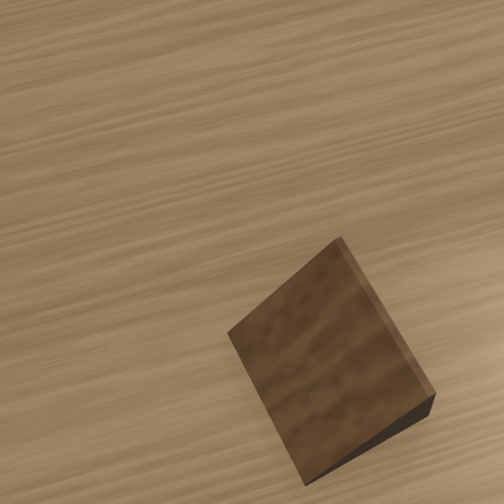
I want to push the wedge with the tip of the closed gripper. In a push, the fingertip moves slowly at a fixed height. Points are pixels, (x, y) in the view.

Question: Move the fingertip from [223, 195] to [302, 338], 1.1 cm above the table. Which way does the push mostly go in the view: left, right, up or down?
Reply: down

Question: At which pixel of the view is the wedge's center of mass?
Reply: [340, 357]

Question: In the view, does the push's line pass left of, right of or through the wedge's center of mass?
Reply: Left of it

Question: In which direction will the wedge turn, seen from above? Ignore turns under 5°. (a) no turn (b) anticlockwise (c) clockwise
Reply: b
